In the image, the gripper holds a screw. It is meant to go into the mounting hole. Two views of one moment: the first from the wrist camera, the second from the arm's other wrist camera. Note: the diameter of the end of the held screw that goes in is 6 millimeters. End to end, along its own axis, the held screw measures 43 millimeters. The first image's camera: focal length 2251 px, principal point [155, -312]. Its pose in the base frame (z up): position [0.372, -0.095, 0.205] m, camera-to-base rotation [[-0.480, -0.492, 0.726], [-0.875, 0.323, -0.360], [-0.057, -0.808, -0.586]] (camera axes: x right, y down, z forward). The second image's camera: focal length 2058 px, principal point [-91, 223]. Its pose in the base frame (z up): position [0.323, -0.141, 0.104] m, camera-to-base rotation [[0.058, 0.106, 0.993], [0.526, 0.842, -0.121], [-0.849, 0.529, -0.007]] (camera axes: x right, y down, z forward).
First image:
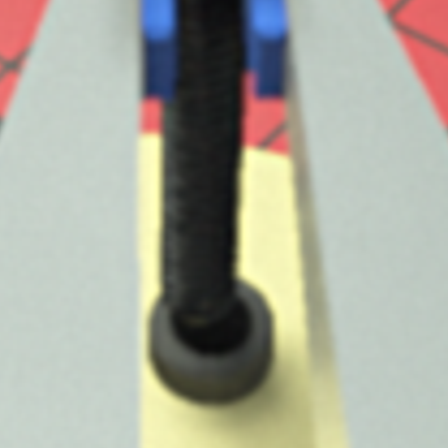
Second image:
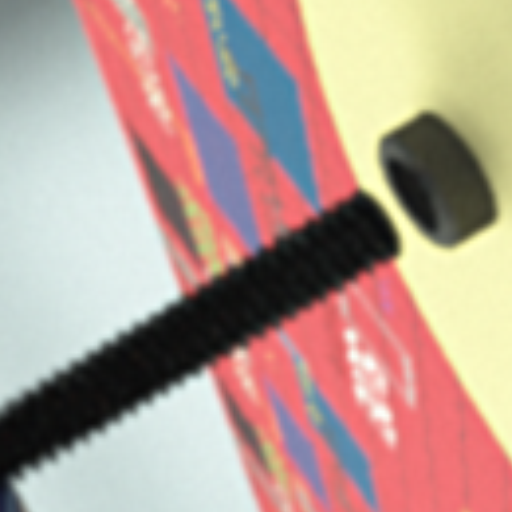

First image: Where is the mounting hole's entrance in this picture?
[211, 320]
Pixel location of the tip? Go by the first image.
[198, 290]
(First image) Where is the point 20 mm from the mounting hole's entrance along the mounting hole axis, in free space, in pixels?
[217, 146]
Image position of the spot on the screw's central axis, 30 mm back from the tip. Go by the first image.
[206, 10]
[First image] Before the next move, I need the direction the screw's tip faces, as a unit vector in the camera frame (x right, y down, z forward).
[0.00, 0.76, 0.64]
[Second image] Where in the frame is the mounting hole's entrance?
[412, 195]
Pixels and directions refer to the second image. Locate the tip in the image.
[381, 221]
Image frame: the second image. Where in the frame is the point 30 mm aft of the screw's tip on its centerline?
[14, 440]
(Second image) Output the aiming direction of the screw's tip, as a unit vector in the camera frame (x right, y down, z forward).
[0.86, -0.50, 0.10]
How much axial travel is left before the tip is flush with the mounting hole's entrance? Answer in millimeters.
2.4 mm
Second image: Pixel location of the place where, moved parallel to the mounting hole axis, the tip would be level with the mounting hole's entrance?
[410, 203]
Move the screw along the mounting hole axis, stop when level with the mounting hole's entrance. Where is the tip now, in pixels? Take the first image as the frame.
[197, 309]
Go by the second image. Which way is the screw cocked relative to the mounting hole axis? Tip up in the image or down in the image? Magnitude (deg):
0 degrees
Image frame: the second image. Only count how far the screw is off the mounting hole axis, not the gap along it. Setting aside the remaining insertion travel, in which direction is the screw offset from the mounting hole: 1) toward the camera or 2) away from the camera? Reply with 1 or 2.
2
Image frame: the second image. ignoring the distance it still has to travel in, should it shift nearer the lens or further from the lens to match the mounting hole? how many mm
nearer the lens, 1.3 mm
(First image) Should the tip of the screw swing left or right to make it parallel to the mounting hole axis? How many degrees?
0 degrees
